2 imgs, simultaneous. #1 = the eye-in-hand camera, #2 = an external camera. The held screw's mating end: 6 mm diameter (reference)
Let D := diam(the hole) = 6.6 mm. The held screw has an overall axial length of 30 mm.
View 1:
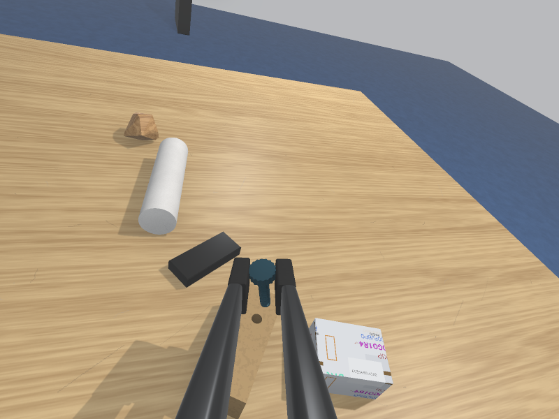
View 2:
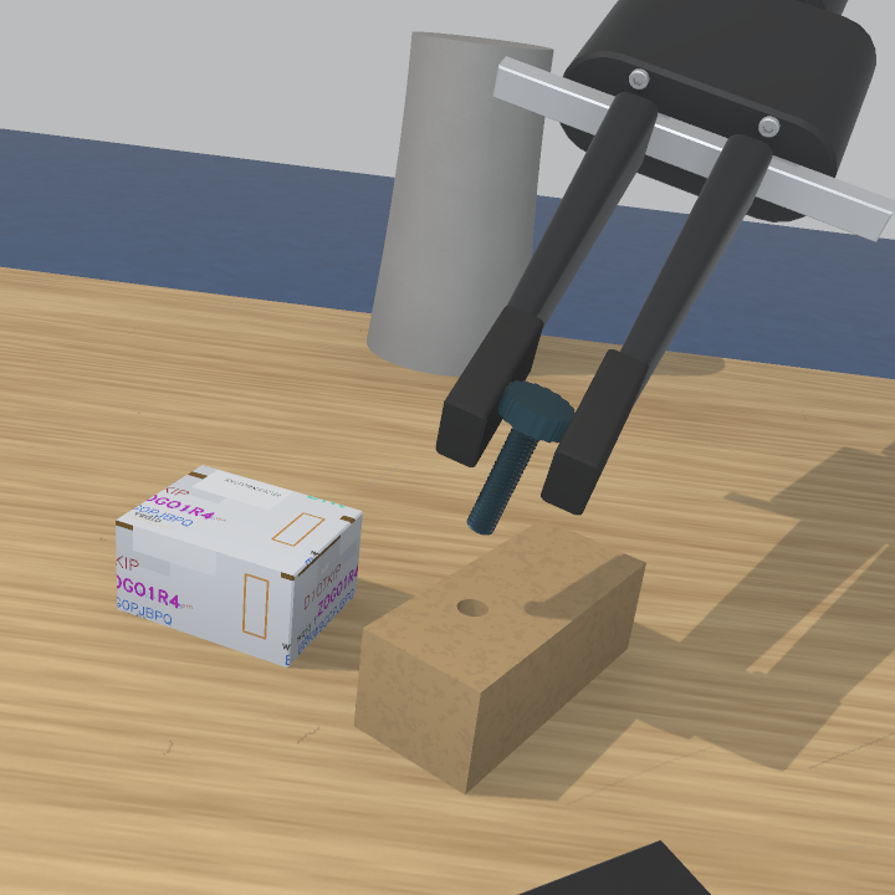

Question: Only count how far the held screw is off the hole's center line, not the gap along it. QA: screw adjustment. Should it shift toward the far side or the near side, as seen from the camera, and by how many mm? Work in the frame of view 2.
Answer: Near side, 1 mm
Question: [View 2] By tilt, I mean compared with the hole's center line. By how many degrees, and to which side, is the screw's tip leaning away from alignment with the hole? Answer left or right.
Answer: 16 degrees, left
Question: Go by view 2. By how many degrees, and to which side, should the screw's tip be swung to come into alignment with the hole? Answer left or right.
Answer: 16 degrees, right
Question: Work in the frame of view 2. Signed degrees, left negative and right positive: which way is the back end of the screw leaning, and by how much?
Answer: +16°
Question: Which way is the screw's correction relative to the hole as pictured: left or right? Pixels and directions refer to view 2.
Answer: Right
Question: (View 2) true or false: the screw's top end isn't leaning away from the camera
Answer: true
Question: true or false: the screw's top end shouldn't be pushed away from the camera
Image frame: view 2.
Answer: false
